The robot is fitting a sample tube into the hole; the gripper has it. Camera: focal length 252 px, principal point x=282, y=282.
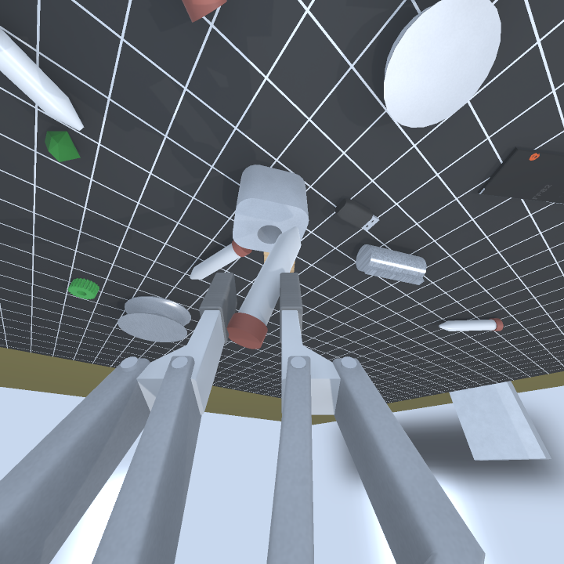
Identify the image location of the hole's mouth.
x=269, y=234

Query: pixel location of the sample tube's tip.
x=295, y=228

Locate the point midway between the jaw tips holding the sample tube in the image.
x=258, y=289

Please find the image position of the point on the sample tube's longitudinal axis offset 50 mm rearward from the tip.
x=267, y=287

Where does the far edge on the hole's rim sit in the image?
x=270, y=243

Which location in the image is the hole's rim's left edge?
x=257, y=234

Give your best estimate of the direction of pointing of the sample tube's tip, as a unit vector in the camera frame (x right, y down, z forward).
[0.33, -0.74, 0.59]

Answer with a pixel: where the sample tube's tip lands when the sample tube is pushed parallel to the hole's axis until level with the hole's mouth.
x=295, y=217

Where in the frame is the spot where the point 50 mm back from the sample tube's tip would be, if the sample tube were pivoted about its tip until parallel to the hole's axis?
x=298, y=293

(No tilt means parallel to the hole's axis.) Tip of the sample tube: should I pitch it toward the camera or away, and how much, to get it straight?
Toward, 2°

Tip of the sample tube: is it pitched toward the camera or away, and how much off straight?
Away, 2°

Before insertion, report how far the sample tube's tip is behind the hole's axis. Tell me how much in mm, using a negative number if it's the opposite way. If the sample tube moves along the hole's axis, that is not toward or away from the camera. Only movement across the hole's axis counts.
-15.7

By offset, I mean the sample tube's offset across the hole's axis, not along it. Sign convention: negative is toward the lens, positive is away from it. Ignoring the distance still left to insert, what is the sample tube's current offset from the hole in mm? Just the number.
-15.7

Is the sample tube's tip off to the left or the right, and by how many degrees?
The right, 19°

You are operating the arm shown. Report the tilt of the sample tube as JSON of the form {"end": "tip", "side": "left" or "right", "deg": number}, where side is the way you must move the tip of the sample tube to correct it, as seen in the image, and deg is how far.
{"end": "tip", "side": "left", "deg": 19}

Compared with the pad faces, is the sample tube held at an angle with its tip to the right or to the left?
Right

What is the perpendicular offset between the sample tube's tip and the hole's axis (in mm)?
23.6 mm
